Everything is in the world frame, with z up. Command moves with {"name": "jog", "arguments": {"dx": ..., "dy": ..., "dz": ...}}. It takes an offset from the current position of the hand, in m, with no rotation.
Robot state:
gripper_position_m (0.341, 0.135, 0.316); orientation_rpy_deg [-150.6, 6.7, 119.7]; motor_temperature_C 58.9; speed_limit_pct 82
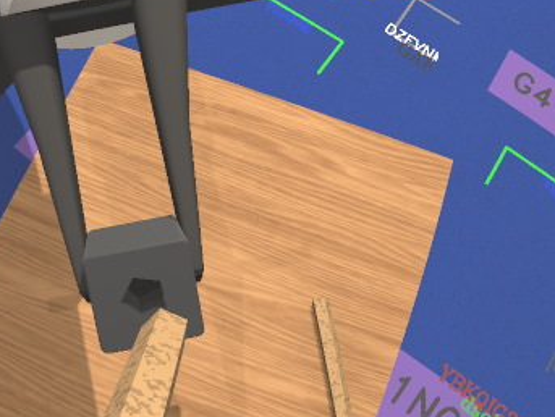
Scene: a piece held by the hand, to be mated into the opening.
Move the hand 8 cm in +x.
{"name": "jog", "arguments": {"dx": 0.080, "dy": 0.000, "dz": 0.000}}
